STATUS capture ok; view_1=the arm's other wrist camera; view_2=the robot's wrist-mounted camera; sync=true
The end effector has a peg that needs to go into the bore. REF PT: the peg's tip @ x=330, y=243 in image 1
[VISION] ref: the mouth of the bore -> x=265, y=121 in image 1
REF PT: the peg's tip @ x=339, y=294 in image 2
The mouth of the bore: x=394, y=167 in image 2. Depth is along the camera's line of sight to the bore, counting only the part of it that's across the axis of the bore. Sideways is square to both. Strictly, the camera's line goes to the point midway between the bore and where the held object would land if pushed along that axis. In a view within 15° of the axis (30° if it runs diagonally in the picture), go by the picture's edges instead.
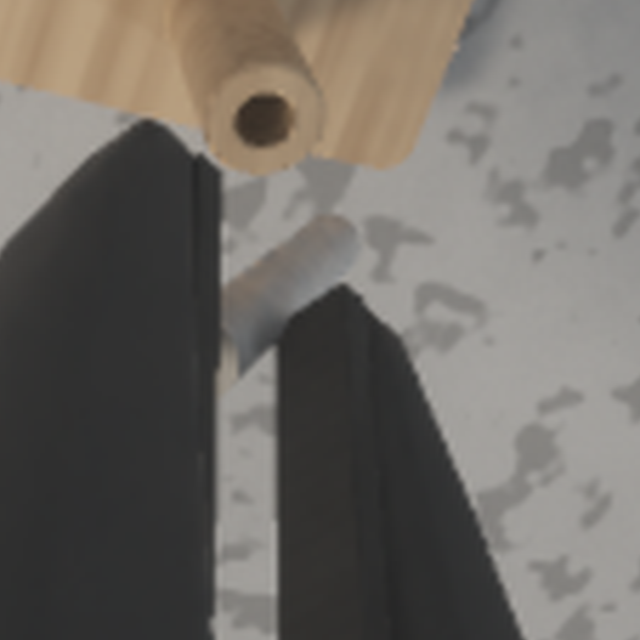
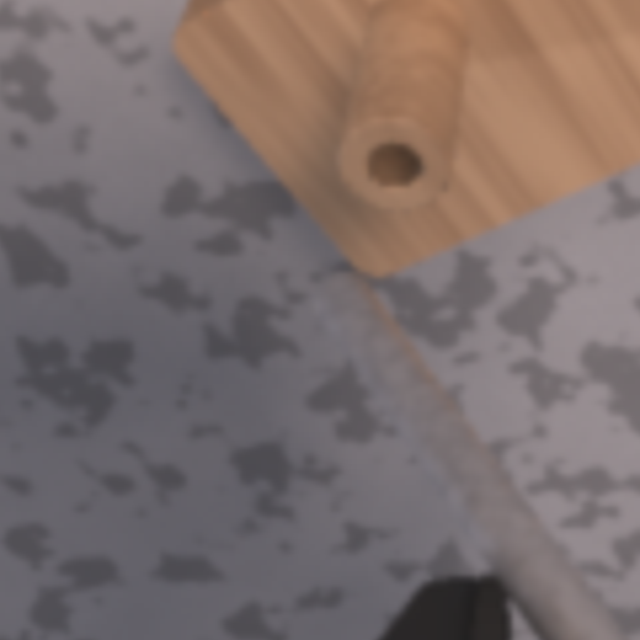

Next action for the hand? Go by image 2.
Tilt the peg's back end 30 degrees left and 8 degrees farther from the camera, pivoting on its tip. Shift the peg 0.24 cm right. Then guide it straight in.
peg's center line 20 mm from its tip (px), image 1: x=280, y=287
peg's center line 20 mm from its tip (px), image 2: x=460, y=465
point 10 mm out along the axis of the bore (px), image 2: x=381, y=243
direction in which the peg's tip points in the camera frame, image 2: [-0.51, -0.50, 0.70]
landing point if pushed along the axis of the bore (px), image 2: x=365, y=166
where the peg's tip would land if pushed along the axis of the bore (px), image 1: x=285, y=141
